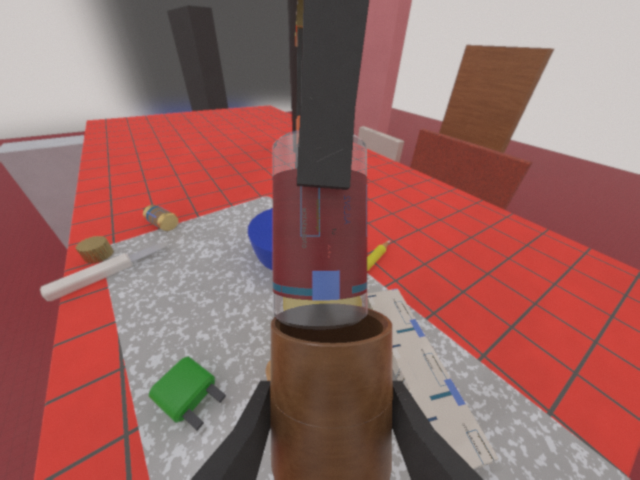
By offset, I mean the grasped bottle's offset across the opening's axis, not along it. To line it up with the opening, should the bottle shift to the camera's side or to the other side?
the camera's side
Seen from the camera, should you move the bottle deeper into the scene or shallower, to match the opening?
Shallower
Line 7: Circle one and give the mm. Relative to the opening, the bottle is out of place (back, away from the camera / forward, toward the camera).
Back, away from the camera, 6 mm
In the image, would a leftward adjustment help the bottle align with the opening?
No
